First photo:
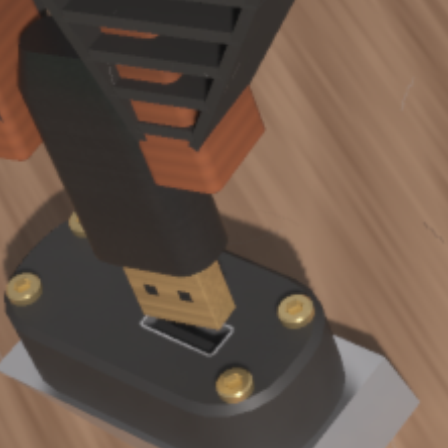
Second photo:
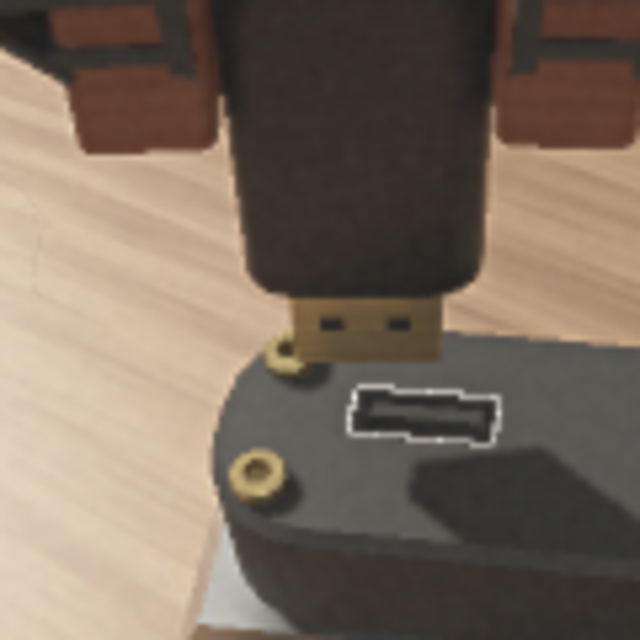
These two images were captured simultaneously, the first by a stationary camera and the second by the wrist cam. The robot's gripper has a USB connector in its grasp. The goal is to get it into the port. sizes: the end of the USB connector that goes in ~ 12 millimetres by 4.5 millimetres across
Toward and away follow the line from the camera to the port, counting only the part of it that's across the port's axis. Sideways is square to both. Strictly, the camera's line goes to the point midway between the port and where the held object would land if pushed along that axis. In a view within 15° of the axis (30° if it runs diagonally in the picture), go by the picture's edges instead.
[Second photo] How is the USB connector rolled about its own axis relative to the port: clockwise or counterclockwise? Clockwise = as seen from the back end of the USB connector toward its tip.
counterclockwise

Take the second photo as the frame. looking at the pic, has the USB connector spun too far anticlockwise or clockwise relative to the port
anticlockwise

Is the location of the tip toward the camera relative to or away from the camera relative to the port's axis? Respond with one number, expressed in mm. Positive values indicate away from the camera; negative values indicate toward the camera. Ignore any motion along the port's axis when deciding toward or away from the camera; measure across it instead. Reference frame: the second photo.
+2.6

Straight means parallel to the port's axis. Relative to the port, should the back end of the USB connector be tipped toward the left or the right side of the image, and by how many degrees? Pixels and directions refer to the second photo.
Toward the left side, 3.9 degrees

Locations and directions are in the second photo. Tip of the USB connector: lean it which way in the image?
Right

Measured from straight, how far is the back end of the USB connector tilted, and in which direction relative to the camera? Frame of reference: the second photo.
5.4°, toward the camera

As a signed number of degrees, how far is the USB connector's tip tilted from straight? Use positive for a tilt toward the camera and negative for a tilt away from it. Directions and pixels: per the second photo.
-5.4°

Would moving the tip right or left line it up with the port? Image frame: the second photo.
right

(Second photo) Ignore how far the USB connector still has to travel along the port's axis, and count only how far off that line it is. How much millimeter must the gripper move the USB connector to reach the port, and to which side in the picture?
3.8 mm to the right
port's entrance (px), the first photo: (186, 326)
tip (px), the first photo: (190, 311)
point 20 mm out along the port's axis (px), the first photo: (143, 231)
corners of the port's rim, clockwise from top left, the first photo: (163, 299), (232, 329), (211, 355), (141, 324)
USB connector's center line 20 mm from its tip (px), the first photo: (142, 200)
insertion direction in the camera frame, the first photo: [0.14, 0.65, 0.75]
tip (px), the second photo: (368, 343)
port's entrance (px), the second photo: (424, 415)
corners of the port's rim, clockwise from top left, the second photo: (358, 388), (499, 399), (491, 443), (348, 431)
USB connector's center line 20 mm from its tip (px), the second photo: (361, 184)
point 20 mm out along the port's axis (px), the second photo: (404, 253)
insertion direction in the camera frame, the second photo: [0.10, 0.45, 0.89]
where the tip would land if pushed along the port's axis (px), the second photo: (376, 398)
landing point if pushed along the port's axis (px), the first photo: (205, 345)

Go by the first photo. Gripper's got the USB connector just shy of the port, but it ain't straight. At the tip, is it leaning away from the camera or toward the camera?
Toward

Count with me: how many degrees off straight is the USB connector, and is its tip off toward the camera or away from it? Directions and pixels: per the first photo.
6.6 degrees, toward the camera.
